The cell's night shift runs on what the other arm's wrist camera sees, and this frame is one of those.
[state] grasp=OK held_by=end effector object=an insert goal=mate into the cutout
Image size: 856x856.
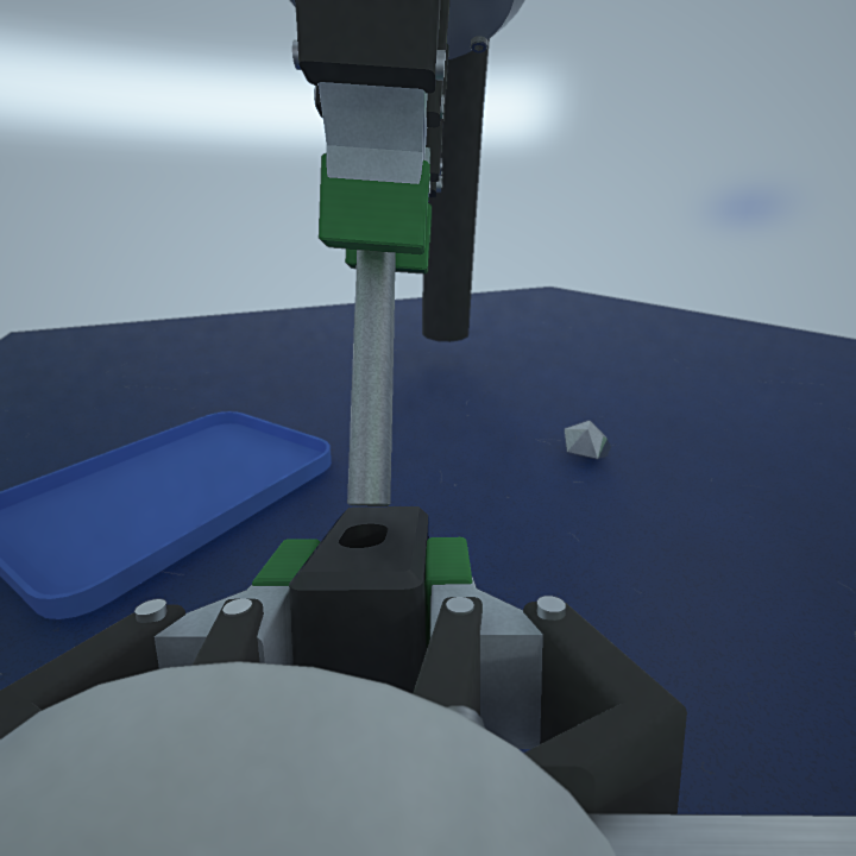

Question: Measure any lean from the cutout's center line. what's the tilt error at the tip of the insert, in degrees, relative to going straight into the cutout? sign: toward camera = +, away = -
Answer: +15°
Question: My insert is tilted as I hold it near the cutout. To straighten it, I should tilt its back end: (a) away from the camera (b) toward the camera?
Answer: b
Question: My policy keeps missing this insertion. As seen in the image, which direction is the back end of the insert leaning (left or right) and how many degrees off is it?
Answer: Right, 4 degrees
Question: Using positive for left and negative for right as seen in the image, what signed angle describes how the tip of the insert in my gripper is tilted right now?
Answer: 4°
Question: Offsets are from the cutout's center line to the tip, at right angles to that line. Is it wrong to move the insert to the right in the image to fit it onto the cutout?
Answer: Yes
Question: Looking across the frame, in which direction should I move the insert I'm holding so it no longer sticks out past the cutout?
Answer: To the left.
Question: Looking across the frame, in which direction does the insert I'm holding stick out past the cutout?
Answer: To the right.
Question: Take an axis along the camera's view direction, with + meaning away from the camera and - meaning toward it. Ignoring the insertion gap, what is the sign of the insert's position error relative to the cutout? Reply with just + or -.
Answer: +
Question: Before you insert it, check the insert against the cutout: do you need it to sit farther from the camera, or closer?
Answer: Closer
